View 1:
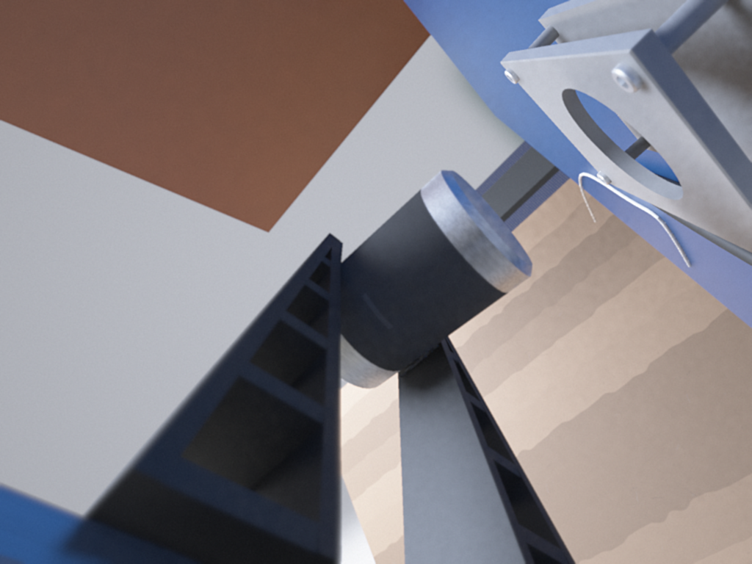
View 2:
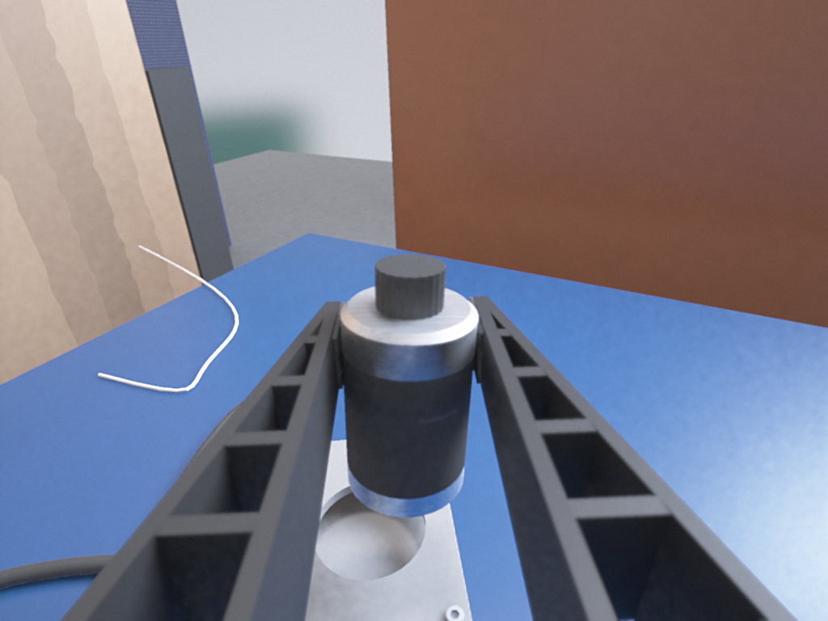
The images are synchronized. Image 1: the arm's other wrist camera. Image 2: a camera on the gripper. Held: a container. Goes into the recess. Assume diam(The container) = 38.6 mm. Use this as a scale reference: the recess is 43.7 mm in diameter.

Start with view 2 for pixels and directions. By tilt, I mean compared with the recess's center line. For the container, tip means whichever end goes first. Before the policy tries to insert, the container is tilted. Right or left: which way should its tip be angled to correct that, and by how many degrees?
Right, 3 degrees
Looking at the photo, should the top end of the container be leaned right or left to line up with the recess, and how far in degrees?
Left, 3°
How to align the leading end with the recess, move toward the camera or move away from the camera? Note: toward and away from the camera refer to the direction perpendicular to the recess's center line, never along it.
away
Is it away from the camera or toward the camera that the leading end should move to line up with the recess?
away
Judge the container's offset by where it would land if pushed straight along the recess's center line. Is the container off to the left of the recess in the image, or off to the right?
It's off to the right.
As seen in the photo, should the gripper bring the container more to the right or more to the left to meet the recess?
It should bring it more to the left.
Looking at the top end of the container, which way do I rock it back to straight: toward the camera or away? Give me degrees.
Toward the camera, 4°
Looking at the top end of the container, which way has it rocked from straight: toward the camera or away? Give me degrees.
Away from the camera, 4°
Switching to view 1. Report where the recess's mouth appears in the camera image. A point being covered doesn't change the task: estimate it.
[618, 145]
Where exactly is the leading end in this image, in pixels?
[492, 217]
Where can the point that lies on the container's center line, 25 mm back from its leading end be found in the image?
[425, 271]
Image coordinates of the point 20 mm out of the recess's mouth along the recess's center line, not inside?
[560, 197]
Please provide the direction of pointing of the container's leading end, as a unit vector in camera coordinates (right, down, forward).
[0.70, -0.60, -0.38]
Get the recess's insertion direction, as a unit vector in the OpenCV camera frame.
[0.66, -0.67, -0.33]
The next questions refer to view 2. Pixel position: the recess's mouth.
[369, 525]
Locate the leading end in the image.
[405, 475]
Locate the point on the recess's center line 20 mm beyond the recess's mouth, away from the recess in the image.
[366, 490]
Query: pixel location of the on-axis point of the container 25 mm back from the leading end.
[407, 414]
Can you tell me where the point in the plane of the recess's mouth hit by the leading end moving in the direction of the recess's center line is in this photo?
[408, 544]
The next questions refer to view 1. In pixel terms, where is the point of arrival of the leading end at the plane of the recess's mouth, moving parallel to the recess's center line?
[603, 111]
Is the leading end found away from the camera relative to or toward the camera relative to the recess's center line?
toward
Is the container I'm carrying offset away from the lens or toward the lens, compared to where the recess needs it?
It's offset toward the lens.
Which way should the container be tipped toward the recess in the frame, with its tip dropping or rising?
rising
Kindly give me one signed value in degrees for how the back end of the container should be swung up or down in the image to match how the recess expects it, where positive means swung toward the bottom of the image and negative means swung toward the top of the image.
+5°
